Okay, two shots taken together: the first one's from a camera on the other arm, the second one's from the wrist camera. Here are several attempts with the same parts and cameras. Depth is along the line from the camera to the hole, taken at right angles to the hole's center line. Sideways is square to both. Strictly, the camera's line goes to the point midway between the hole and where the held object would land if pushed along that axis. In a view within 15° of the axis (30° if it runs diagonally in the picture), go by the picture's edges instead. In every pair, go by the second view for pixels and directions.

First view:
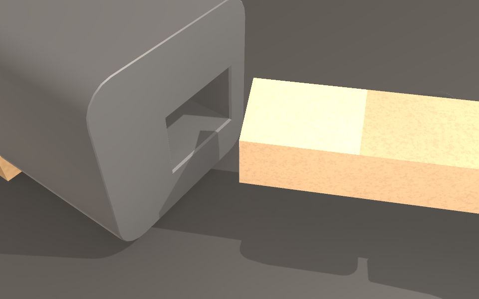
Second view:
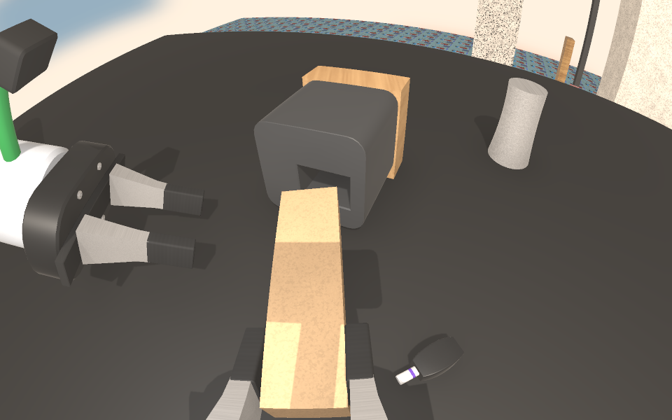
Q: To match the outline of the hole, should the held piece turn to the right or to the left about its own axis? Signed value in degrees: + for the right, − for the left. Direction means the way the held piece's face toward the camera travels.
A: 3
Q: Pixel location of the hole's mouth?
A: (323, 187)
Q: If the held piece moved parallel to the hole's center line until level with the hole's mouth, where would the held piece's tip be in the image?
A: (325, 183)
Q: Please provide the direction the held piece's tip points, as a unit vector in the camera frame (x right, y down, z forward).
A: [-0.02, -0.68, 0.73]

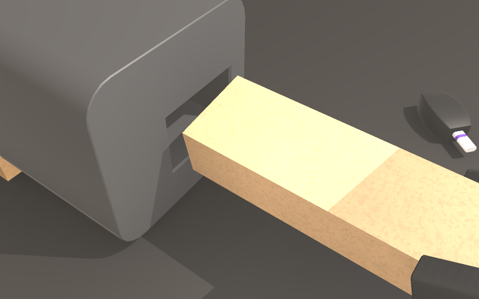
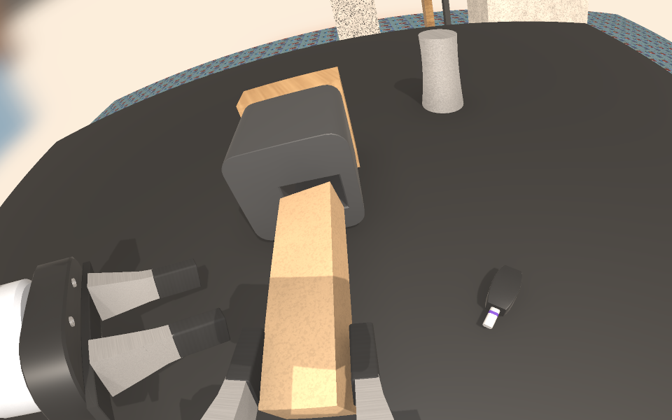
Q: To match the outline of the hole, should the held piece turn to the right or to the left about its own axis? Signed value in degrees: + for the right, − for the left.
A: 10
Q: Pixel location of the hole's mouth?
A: (314, 197)
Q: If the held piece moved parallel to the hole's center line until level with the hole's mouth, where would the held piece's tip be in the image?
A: (312, 195)
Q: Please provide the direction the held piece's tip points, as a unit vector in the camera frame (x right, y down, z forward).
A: [-0.02, -0.68, 0.73]

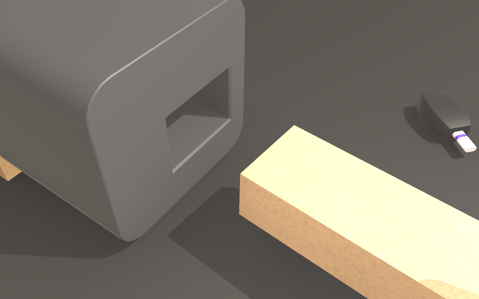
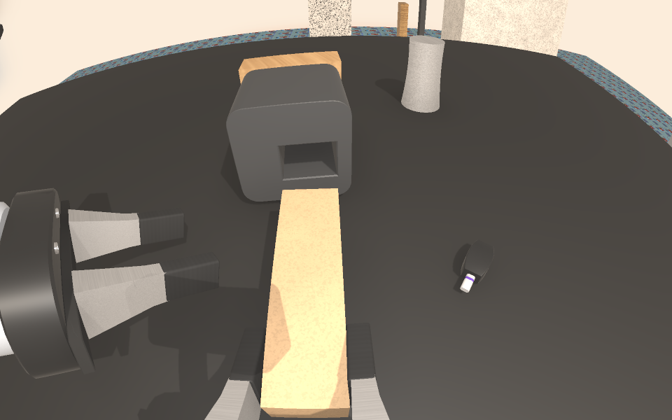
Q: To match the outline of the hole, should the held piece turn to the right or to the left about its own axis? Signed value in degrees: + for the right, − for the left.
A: -1
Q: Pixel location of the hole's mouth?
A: (308, 161)
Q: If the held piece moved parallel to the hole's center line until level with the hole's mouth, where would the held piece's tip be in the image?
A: (309, 172)
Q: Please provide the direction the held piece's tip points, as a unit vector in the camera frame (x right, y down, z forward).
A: [-0.02, -0.68, 0.73]
